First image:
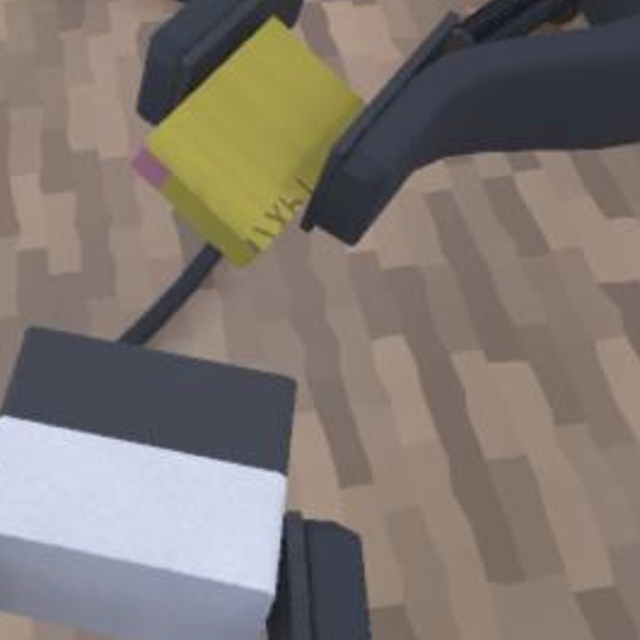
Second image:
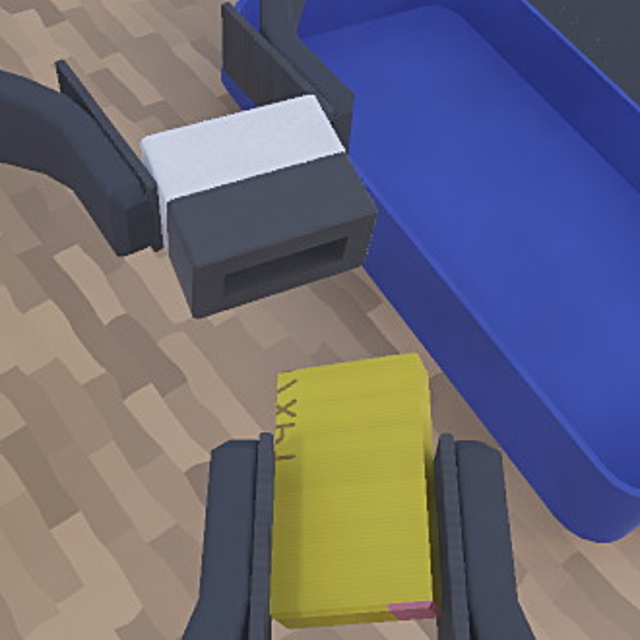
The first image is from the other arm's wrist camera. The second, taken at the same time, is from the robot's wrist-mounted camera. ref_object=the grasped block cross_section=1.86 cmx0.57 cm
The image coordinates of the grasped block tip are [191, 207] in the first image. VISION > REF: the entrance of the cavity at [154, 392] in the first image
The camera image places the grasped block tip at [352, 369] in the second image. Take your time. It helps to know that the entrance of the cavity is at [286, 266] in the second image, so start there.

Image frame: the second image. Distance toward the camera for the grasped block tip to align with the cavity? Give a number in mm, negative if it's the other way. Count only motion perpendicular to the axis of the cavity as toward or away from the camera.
-7.0
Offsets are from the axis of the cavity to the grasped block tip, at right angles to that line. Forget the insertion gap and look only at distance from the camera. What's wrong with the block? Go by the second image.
Too close to the camera.
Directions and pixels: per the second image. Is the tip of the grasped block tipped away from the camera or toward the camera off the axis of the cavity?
away
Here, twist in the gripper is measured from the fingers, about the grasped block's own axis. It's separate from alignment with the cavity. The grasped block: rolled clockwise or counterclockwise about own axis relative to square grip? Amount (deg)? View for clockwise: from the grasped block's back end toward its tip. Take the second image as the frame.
counterclockwise, 18.4 deg
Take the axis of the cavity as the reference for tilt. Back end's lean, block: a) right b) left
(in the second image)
b
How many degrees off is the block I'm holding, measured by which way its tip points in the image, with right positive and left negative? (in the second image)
22.7°
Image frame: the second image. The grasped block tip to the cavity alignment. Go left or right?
left
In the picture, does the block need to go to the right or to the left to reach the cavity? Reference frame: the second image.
It needs to go to the left.
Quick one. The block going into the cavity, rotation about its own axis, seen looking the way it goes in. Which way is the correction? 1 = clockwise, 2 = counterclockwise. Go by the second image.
1
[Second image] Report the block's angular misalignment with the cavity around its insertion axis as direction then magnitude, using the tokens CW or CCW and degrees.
CCW 24.1
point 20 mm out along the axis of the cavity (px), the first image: [183, 257]
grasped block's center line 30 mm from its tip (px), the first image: [316, 75]
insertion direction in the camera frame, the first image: [-0.20, 0.69, -0.70]
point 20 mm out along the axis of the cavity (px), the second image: [341, 384]
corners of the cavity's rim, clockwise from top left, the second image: [224, 275], [348, 236], [342, 259], [223, 297]
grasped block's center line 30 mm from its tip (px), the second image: [356, 617]
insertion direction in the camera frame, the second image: [-0.40, -0.76, 0.51]
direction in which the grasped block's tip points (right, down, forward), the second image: [0.00, -0.78, 0.62]
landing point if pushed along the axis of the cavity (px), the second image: [290, 239]
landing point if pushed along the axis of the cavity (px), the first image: [161, 351]
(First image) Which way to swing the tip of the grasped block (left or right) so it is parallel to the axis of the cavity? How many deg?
right, 24.3 deg
